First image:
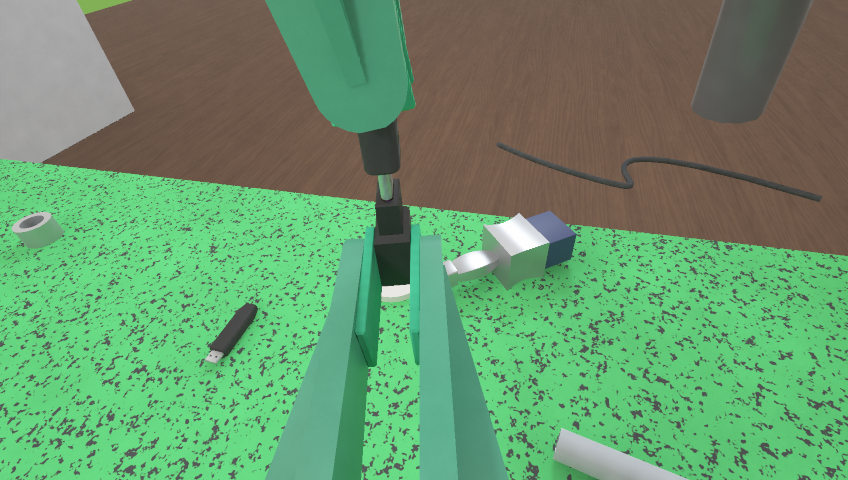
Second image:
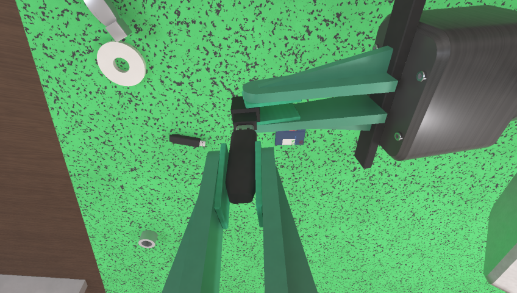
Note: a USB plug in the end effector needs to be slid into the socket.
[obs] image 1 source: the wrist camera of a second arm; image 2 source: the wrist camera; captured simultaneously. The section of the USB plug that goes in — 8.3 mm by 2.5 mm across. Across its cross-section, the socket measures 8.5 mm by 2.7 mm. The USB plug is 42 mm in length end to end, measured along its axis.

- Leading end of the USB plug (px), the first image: [387, 190]
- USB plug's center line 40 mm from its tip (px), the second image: [240, 192]
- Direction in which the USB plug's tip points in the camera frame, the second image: [0.00, -0.63, 0.77]

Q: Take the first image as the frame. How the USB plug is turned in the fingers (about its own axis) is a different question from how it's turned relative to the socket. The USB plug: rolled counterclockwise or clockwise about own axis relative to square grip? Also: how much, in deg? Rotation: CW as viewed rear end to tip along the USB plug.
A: 0 degrees
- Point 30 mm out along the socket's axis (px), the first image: [366, 48]

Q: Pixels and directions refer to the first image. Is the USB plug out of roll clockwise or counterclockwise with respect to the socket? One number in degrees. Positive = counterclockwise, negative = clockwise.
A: 0
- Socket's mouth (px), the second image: [244, 126]
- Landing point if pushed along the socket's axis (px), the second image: [244, 126]
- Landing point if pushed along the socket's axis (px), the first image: [387, 191]
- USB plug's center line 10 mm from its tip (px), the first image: [381, 149]
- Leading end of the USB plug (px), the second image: [244, 126]

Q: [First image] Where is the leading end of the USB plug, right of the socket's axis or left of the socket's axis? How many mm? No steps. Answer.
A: 0.0 mm
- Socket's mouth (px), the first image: [387, 191]
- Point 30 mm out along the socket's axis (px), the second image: [242, 172]
